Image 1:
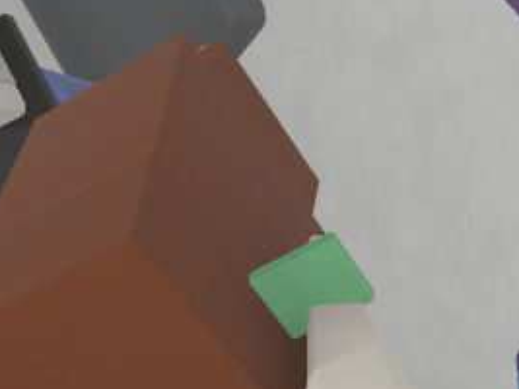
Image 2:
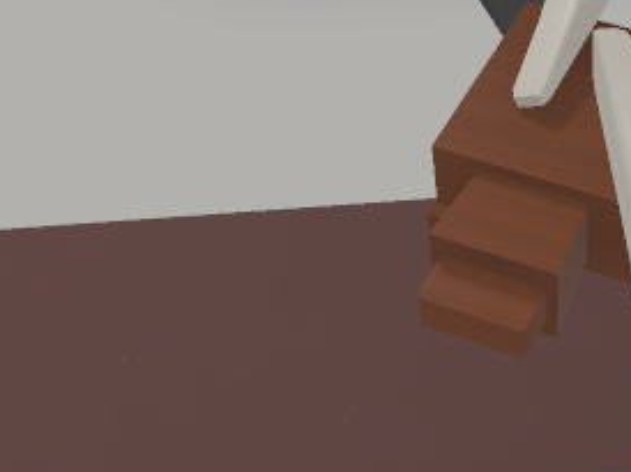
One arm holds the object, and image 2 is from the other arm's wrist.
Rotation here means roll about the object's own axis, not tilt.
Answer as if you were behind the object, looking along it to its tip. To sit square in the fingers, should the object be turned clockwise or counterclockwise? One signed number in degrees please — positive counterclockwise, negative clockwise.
-25
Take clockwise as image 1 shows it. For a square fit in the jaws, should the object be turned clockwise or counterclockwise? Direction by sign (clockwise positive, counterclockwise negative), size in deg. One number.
25
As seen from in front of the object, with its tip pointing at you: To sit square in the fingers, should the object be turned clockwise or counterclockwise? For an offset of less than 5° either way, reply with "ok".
Counterclockwise
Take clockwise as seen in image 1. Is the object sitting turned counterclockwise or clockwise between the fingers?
Counterclockwise
